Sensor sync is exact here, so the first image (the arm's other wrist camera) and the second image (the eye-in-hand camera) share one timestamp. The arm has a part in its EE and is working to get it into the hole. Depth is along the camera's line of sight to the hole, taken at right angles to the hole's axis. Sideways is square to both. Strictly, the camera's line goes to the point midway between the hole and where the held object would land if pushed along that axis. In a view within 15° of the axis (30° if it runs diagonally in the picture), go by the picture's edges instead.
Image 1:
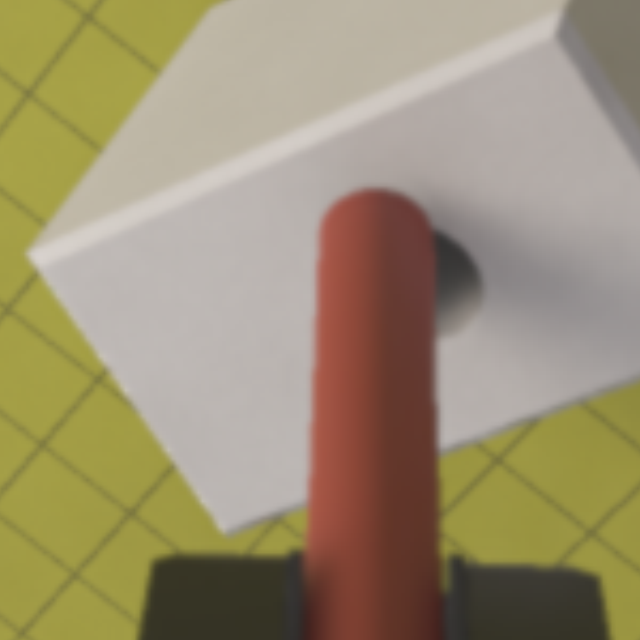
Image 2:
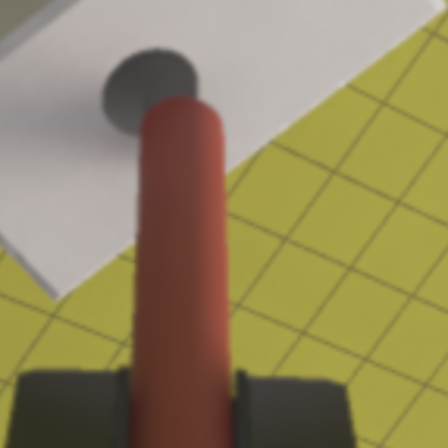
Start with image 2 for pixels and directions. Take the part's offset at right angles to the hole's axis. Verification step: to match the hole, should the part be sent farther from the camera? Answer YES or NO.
NO
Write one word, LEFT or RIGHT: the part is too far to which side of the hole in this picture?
RIGHT
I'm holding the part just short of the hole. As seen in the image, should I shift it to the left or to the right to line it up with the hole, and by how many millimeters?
To the left, 1 mm
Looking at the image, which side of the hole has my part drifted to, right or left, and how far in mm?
Right, 1 mm
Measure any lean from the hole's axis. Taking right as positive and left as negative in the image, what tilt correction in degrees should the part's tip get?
-15°
